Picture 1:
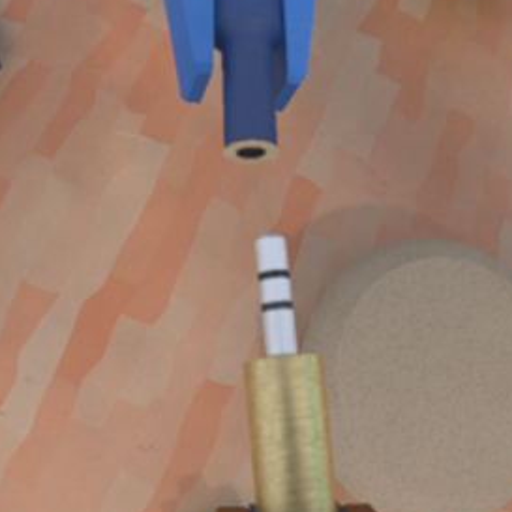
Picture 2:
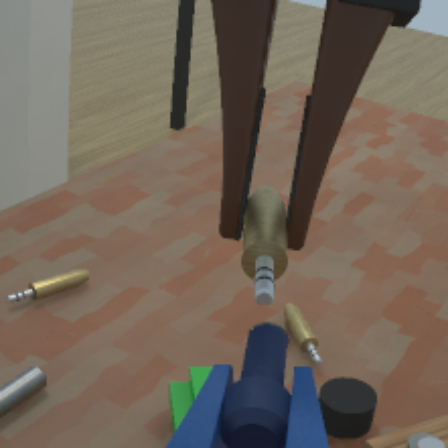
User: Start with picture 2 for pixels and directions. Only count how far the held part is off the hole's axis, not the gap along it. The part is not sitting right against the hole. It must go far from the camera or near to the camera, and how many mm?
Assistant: Far from the camera, by 1.0 mm.
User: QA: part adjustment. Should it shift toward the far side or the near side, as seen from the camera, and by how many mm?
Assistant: Far side, 1.0 mm
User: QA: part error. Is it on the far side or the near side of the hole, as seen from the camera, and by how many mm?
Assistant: Near side, 1.0 mm
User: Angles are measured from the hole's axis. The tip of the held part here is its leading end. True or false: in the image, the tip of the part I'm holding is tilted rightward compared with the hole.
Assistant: True
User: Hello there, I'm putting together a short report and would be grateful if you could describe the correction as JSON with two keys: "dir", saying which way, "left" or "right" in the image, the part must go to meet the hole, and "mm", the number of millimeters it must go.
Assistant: {"dir": "right", "mm": 1.6}
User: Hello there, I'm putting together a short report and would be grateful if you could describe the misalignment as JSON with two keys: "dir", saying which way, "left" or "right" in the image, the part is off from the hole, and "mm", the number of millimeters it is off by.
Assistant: {"dir": "left", "mm": 1.6}
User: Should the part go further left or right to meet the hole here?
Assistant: right
